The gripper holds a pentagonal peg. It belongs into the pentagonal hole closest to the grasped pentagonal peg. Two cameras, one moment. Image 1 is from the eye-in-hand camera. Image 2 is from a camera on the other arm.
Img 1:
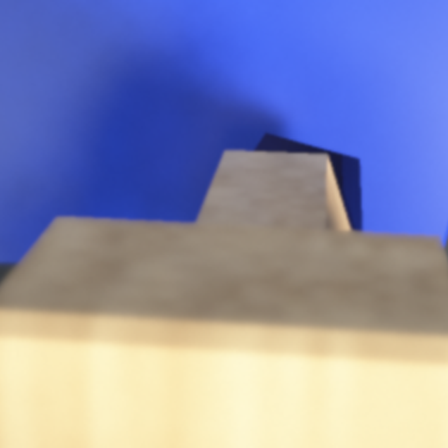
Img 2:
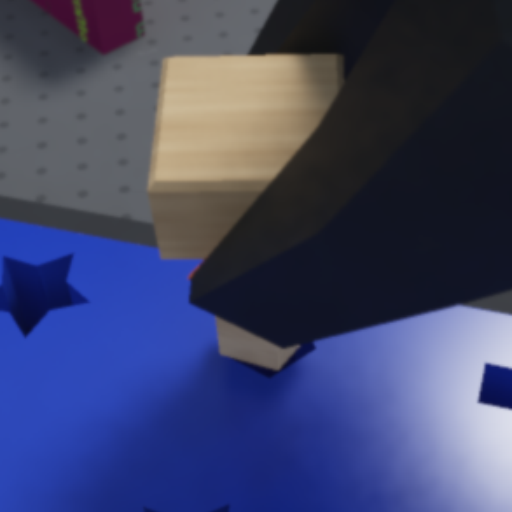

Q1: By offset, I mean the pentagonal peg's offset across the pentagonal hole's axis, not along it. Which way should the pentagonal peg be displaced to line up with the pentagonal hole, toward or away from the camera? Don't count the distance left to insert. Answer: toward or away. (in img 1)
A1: away
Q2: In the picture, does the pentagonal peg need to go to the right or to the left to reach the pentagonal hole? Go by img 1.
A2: It needs to go to the right.
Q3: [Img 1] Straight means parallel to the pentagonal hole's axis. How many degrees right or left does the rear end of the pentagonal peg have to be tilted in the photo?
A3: 5° right.
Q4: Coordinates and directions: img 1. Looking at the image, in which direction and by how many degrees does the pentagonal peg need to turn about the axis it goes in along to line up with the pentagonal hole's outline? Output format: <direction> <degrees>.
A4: clockwise 15
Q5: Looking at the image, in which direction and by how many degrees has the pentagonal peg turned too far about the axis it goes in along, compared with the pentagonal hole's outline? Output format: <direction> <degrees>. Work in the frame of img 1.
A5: counterclockwise 15
